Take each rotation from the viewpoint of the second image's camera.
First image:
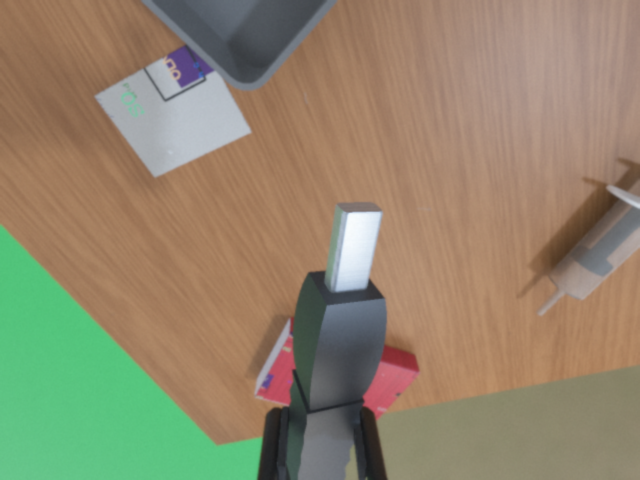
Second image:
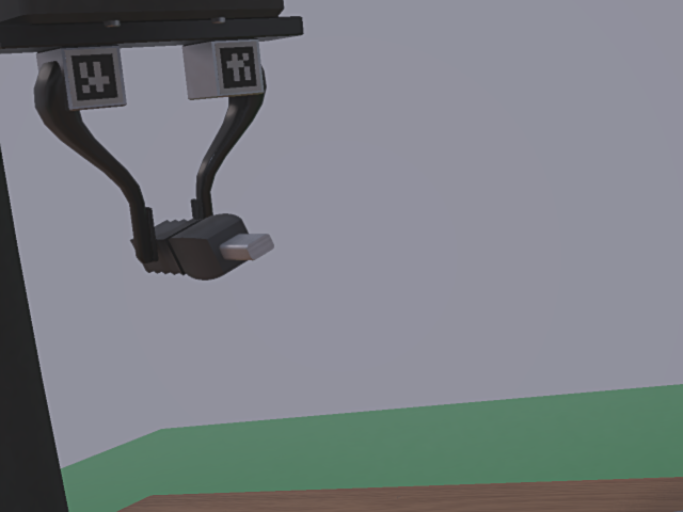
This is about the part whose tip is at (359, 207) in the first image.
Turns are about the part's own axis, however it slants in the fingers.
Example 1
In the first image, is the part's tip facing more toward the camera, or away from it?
Toward
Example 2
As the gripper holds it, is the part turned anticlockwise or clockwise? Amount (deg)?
18 deg anticlockwise
